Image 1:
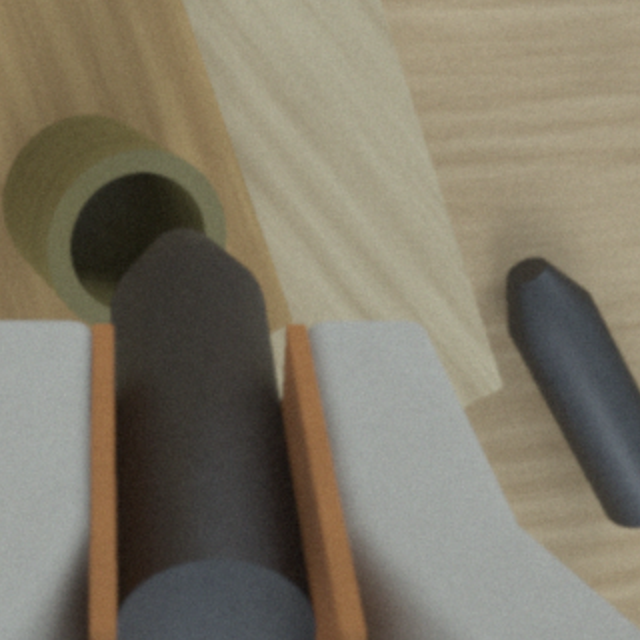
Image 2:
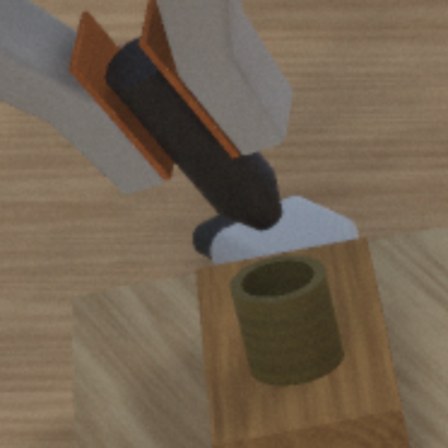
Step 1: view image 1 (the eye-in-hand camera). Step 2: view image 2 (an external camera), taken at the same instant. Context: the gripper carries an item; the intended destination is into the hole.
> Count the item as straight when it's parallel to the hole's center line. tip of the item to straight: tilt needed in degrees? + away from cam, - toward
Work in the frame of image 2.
-11°
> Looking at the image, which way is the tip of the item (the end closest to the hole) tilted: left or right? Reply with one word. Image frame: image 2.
right
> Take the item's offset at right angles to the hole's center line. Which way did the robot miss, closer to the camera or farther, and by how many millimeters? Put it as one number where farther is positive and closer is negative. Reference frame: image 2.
+1 mm
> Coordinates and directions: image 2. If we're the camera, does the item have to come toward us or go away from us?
toward us
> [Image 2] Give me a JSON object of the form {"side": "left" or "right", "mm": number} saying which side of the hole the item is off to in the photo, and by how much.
{"side": "right", "mm": 1}
